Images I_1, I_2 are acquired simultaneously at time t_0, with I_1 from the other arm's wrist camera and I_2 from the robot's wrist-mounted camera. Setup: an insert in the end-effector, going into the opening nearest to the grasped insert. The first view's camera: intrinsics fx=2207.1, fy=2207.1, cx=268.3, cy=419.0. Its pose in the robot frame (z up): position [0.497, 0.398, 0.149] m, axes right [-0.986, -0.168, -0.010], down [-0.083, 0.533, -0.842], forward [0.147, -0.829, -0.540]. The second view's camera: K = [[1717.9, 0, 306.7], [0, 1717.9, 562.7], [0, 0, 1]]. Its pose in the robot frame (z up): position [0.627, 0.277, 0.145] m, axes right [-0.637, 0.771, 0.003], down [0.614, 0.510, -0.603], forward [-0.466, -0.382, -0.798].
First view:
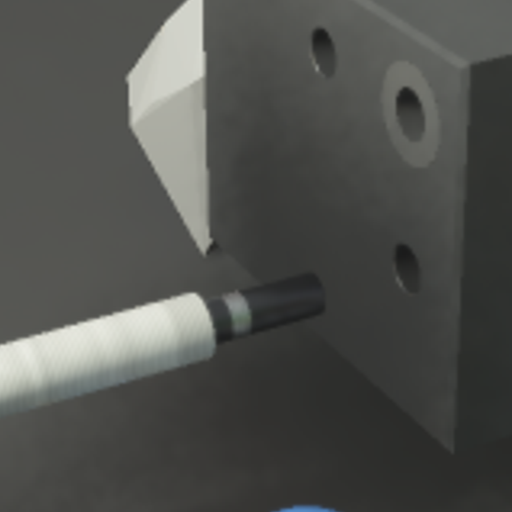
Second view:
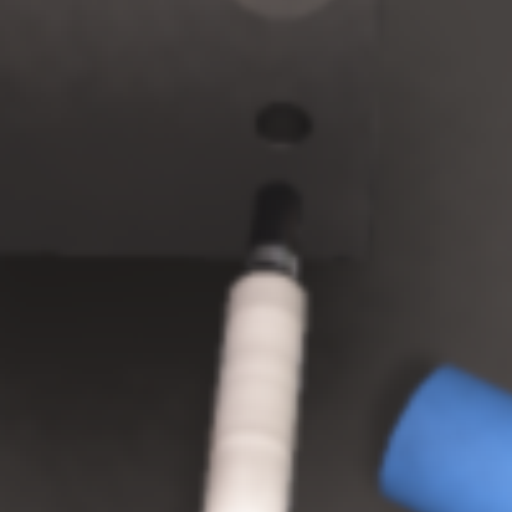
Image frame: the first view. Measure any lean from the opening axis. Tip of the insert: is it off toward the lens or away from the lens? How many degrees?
Toward the lens, 2.8°
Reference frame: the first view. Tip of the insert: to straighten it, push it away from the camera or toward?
Away
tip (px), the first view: (316, 293)
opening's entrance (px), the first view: (406, 269)
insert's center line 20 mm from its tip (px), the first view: (146, 340)
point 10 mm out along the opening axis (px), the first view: (327, 291)
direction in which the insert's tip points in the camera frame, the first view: [0.90, -0.27, 0.35]
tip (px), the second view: (278, 199)
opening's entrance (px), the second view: (283, 125)
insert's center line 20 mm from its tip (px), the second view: (262, 350)
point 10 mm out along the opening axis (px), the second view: (280, 191)
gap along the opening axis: 11.4 mm
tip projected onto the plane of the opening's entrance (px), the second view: (282, 124)
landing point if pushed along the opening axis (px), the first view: (405, 267)
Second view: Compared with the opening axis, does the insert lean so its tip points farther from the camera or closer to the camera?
closer
